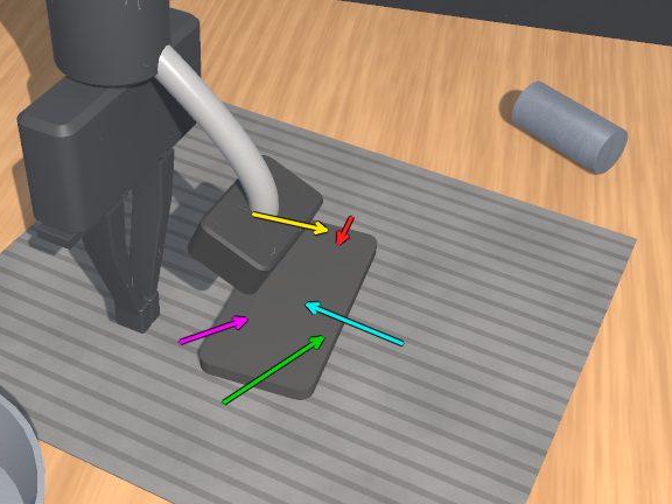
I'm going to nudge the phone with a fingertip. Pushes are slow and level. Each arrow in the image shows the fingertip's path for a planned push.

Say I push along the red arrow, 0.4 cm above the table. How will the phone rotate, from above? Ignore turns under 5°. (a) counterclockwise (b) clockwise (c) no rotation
c
